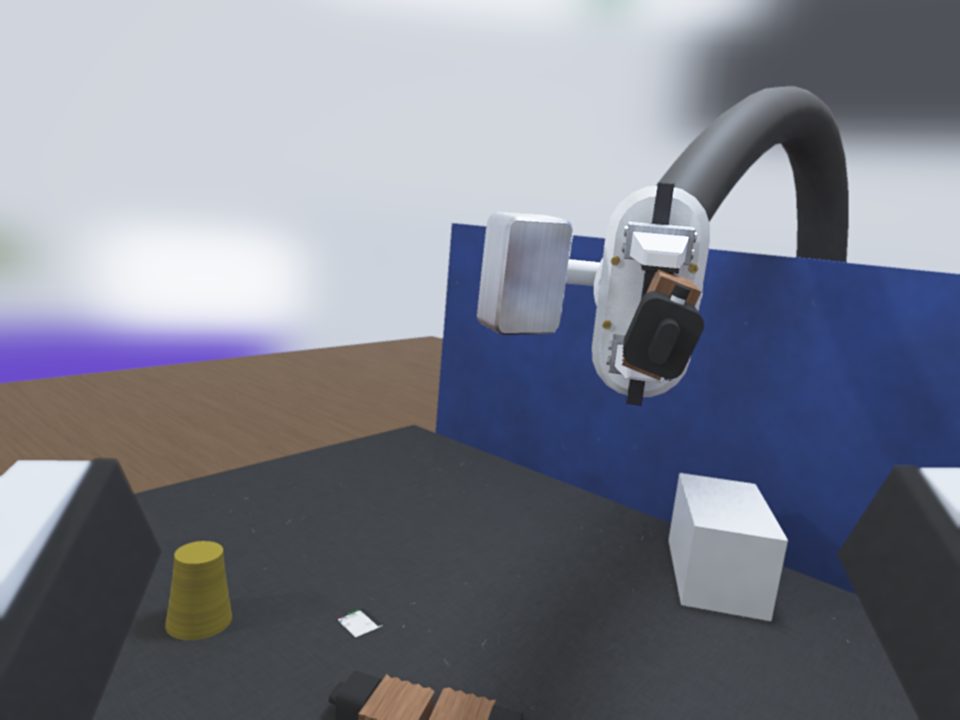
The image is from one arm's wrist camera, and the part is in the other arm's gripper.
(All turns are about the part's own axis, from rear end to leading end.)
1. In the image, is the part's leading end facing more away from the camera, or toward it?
Toward
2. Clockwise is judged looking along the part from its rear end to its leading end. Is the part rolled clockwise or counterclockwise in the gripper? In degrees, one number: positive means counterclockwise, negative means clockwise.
15
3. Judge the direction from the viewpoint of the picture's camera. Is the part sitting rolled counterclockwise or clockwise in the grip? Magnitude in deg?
Clockwise, 15°
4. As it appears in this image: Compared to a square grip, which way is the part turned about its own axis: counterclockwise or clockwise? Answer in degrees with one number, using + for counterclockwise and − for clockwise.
-15
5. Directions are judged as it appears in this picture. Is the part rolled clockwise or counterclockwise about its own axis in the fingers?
Clockwise
